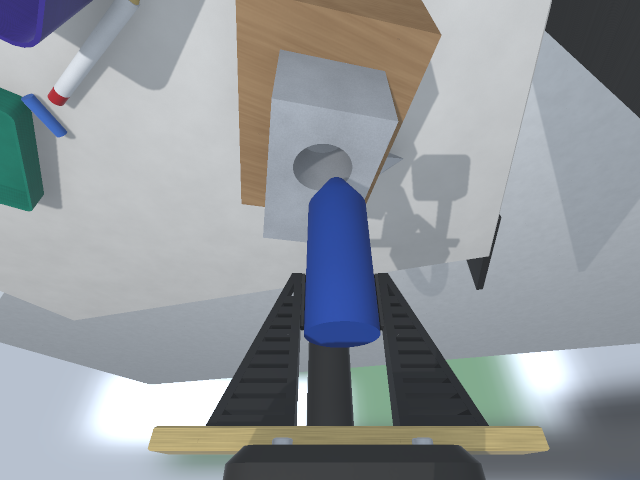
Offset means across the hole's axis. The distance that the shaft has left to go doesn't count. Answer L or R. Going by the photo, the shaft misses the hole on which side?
R

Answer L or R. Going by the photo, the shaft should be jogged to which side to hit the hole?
L

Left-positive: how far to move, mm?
7.0 mm
